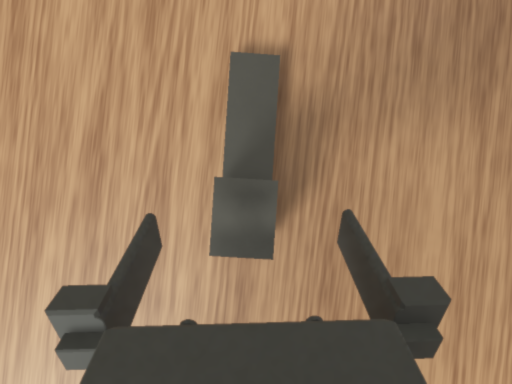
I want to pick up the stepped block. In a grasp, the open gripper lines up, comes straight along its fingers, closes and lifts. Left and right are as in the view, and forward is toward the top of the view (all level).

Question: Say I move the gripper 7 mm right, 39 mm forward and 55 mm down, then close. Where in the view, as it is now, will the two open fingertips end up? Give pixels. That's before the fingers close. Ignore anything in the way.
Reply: (196, 162) and (323, 160)

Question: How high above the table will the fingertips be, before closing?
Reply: 46 mm

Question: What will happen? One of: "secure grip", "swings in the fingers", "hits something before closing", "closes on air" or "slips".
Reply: secure grip

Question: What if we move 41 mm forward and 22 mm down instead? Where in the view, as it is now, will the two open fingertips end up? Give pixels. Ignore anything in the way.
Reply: (172, 152) and (326, 150)

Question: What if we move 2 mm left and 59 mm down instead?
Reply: (184, 220) and (308, 217)

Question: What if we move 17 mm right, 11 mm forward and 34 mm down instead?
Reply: (206, 204) and (349, 202)

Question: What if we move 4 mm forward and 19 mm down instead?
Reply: (170, 219) and (328, 216)
